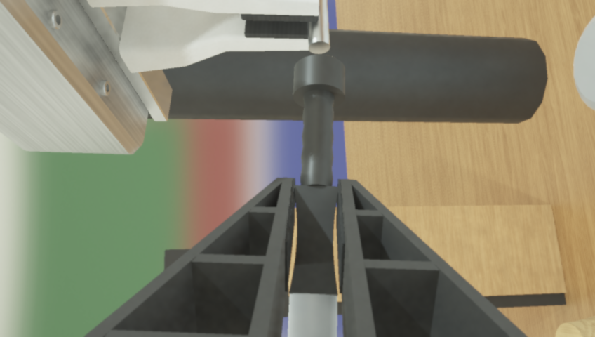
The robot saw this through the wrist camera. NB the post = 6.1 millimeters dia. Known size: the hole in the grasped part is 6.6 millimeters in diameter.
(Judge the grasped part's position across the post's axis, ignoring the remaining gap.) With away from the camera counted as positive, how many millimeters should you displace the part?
-2 mm
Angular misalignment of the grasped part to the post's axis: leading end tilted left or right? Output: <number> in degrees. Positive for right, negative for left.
3.8
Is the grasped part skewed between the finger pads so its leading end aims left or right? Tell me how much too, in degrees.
0.0°
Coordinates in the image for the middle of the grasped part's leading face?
[319, 68]
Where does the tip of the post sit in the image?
[319, 47]
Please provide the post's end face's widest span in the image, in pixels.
22
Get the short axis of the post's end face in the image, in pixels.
12
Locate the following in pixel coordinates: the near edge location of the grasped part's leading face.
[318, 53]
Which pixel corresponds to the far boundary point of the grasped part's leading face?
[320, 82]
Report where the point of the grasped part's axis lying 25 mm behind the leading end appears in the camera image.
[317, 149]
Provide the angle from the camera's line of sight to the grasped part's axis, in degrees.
57.1
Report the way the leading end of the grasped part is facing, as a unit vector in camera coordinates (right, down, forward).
[0.04, -0.93, 0.37]
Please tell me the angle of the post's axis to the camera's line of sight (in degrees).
55.8
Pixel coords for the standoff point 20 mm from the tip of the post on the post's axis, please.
[322, 111]
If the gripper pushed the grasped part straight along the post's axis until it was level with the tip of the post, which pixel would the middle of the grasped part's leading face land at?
[318, 51]
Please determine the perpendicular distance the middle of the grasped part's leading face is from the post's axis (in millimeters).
2
